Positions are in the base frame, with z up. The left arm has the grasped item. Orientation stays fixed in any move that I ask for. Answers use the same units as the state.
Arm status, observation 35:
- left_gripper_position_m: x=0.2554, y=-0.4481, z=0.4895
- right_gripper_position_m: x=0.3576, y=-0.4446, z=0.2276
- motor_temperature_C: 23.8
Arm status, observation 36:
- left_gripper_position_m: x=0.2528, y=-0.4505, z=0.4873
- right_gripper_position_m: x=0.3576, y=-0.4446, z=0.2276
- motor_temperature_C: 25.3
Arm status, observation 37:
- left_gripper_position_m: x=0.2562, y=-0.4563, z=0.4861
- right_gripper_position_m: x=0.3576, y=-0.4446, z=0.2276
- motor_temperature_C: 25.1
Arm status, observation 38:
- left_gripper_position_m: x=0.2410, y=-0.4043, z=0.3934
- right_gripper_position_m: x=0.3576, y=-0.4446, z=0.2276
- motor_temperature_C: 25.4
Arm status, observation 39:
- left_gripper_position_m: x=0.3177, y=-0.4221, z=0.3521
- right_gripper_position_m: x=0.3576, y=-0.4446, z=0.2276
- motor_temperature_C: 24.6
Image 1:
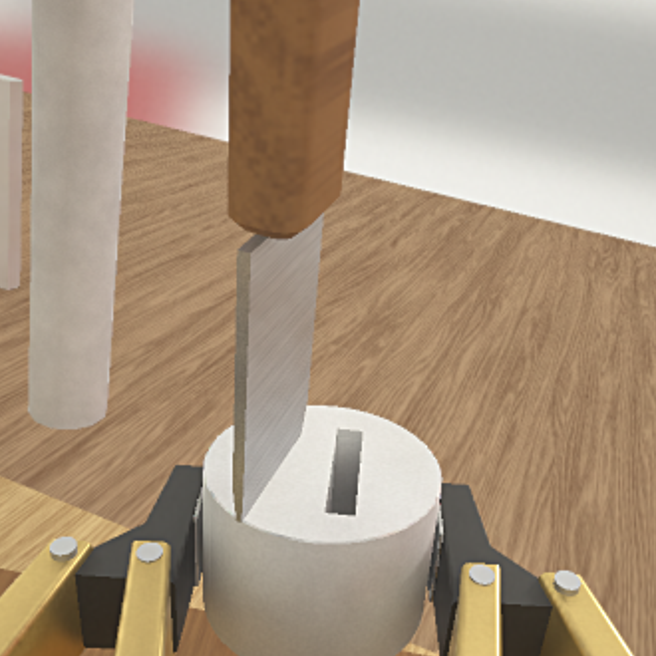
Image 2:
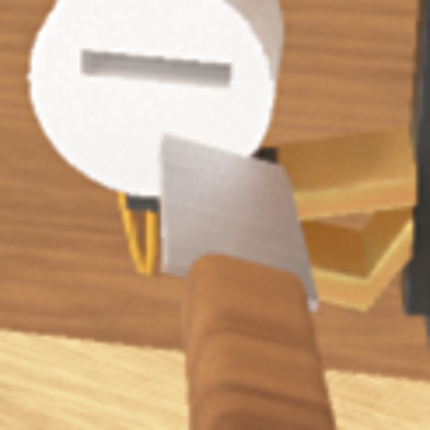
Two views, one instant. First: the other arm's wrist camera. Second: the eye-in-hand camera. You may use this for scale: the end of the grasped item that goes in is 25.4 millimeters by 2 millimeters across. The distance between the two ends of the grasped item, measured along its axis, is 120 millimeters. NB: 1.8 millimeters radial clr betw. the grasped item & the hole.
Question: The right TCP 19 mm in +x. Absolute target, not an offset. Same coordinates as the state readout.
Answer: x=0.3766, y=-0.4446, z=0.2276
